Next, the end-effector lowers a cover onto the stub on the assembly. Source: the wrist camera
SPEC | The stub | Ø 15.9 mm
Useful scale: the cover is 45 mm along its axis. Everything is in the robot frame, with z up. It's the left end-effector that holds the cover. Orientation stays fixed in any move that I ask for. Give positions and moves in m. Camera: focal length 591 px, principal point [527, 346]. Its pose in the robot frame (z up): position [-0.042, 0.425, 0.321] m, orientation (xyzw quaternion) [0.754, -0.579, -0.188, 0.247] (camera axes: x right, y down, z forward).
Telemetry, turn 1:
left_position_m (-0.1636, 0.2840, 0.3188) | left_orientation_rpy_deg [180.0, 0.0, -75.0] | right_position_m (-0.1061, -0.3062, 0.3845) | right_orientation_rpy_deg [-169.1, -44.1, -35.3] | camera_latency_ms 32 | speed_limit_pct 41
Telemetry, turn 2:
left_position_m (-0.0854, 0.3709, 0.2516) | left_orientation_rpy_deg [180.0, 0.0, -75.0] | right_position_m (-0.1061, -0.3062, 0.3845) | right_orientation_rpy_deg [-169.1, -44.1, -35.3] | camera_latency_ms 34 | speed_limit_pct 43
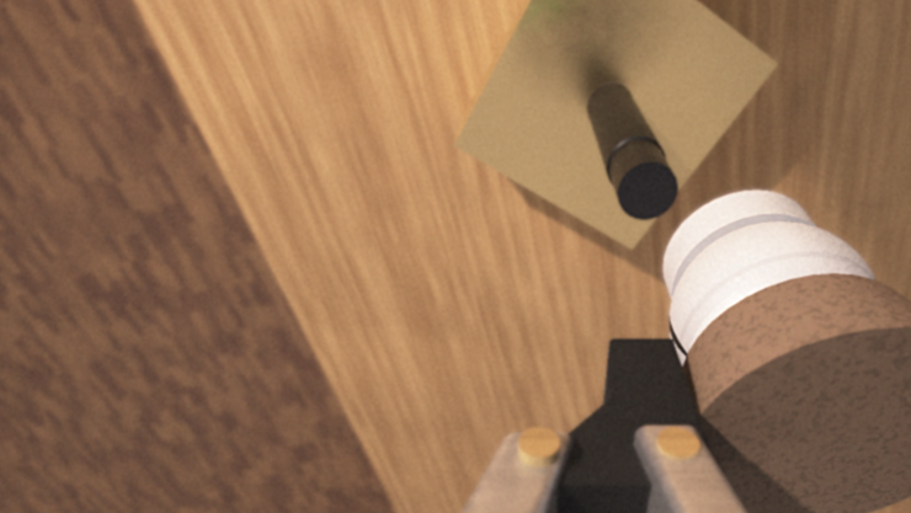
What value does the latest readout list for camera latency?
34 ms
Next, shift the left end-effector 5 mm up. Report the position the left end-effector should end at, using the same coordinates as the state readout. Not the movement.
(-0.0854, 0.3709, 0.2566)
